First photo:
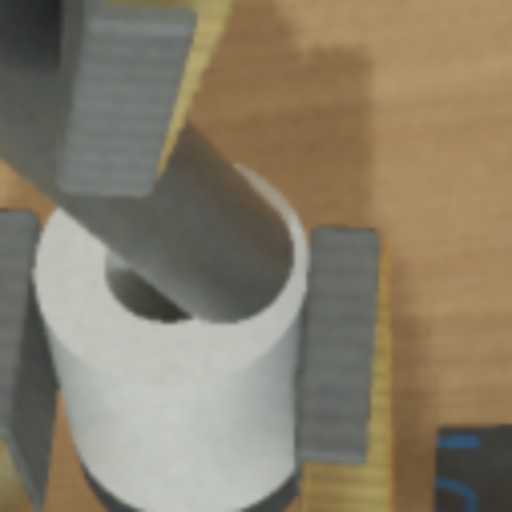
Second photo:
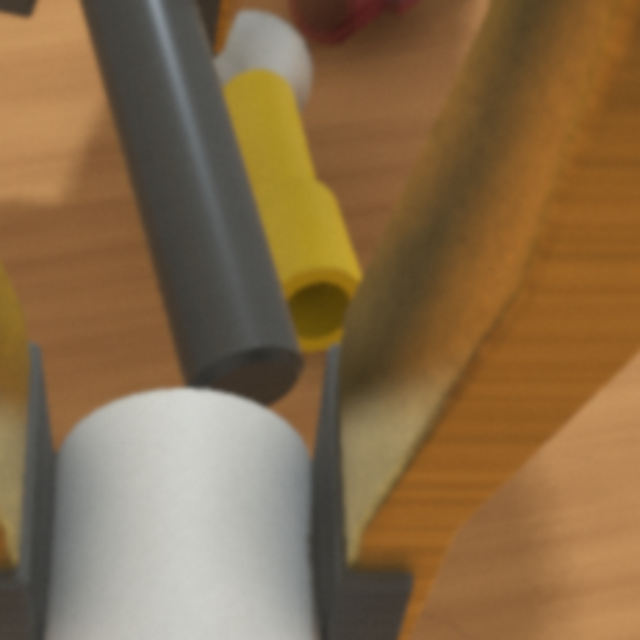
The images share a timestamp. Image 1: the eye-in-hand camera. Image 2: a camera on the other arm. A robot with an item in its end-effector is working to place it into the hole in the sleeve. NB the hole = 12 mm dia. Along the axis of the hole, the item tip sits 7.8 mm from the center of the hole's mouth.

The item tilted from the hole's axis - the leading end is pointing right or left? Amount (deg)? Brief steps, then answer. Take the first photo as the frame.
Leading end at (232, 262)
30 mm back along its center line: (107, 147)
If it were straight, that would be at (212, 64)
The difference has a component of 113.8 px left
At about 13.5 px/mm, that's 113.8 / 13.5 = 8.4 mm
Its back end leans asin(8.4 / 30) = 16° that way, so its leading end points right
Answer: 16 deg right
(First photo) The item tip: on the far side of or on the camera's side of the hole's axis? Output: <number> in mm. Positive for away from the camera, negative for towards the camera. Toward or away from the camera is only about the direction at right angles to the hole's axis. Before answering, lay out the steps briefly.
The first photo: leading end at (232, 262), hole at (170, 265)
The second photo: leading end at (248, 390), hole at (183, 477)
Let g be the gap along the axis, d the offset away from the first photo's camera, and s the offset to the right in the first photo
s ≈ 5.4 mm
In the first photo it looks -0.5 mm out along the axis: 0.5 g + 0.87 d - 0.02 s = -0.5
In the second photo it looks 8.4 mm out along the axis: 0.77 g - 0.62 d - 0.13 s = 8.4
Solving: g = 7.8 mm, d = -5.0 mm
Answer: -5.0
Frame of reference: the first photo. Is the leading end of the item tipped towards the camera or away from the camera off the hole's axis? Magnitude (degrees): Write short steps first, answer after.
Leading end at (232, 262)
30 mm back along its center line: (107, 147)
If it were straight, that would be at (212, 64)
The difference has a component of 56.9 px towards the camera
At about 11.0 px/mm, that's 56.9 / 11.0 = 5.2 mm
Its back end leans asin(5.2 / 30) = 10° that way, so its leading end points away from the camera
Answer: 10 deg away
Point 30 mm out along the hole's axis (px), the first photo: (142, 78)
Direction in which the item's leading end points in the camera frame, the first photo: [0.44, 0.32, 0.84]
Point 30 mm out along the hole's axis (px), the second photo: (184, 256)
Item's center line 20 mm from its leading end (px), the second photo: (199, 216)
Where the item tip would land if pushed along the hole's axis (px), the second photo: (250, 452)
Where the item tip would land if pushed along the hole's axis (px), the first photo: (236, 305)
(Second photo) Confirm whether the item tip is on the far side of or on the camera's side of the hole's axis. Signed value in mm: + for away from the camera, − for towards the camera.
-3.5
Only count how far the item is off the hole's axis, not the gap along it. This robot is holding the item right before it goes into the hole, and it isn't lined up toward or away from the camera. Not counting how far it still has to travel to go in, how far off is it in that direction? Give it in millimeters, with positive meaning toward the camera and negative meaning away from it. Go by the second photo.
+3.5 mm
